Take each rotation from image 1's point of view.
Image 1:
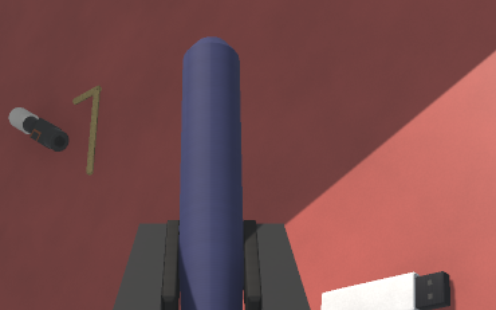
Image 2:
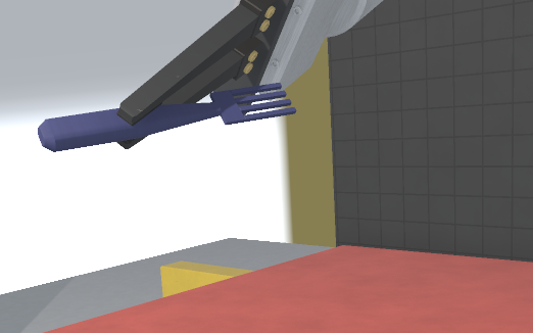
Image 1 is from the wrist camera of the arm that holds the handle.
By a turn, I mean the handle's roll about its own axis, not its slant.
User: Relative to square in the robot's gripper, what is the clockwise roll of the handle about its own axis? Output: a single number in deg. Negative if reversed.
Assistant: -1
